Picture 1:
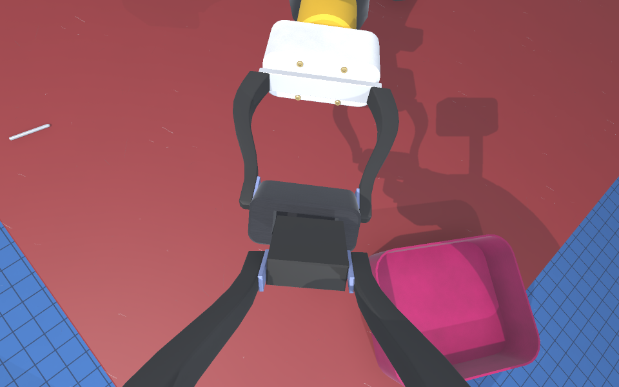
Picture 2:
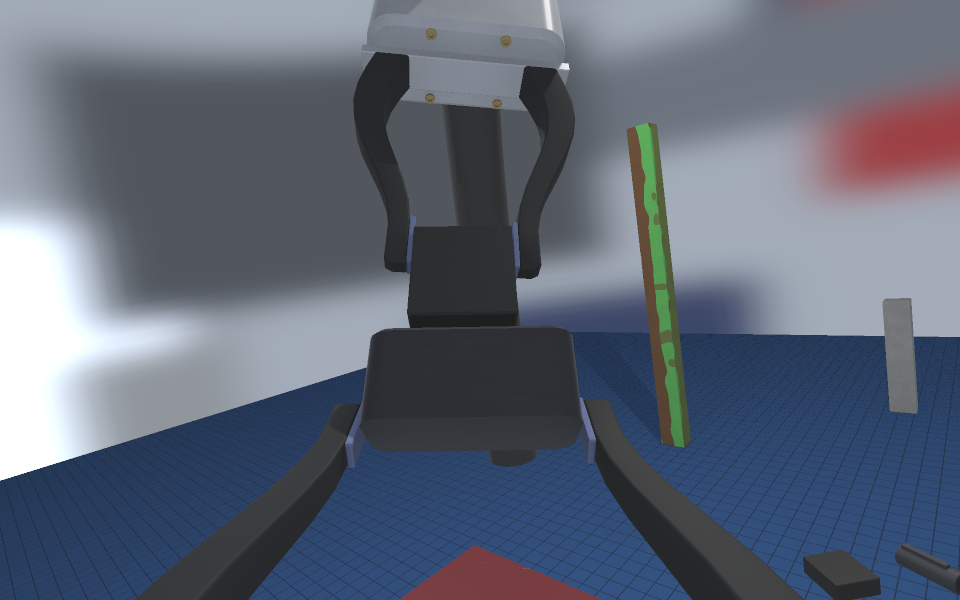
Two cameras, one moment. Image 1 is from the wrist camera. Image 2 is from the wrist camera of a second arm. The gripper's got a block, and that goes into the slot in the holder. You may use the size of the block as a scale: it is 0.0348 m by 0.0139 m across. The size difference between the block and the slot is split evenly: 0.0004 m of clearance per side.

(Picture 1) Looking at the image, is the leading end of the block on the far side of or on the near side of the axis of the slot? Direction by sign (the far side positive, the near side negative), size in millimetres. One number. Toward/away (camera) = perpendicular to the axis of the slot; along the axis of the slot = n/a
-2.1
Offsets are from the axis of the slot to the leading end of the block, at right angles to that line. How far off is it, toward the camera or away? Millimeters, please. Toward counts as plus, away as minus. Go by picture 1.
+2.1 mm
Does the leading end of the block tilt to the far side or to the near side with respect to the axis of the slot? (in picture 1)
Near side
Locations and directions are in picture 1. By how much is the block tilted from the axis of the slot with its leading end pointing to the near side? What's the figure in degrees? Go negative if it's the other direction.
3.1
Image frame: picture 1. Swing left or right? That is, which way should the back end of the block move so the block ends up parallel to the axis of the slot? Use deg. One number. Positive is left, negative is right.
0.7
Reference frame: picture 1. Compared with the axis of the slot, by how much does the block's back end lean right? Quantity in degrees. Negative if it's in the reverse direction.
0.7
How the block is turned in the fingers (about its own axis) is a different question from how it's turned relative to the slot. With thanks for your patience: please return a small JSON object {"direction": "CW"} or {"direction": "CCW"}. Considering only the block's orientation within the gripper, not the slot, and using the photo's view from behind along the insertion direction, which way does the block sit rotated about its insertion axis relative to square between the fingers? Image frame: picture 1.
{"direction": "CW"}
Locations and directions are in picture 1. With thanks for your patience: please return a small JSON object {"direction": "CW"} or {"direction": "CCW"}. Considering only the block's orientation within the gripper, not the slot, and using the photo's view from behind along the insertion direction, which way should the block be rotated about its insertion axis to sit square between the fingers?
{"direction": "CCW"}
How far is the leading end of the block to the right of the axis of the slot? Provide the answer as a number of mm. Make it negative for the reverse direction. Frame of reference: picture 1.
2.4
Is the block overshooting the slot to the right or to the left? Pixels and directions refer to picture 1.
right
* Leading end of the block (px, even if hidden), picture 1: [309, 228]
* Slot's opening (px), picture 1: [304, 226]
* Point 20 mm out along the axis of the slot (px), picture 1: [302, 245]
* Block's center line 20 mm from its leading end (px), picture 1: [308, 250]
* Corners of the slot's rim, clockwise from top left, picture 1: [273, 210], [338, 218], [334, 241], [271, 234]
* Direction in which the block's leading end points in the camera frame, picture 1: [0.01, -0.42, 0.91]
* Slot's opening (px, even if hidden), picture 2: [470, 346]
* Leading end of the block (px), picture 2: [463, 325]
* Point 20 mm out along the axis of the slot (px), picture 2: [470, 294]
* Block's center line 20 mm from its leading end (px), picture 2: [463, 277]
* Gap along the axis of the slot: 6.3 mm
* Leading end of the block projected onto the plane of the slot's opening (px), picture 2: [463, 343]
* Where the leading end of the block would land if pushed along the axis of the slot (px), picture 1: [309, 223]
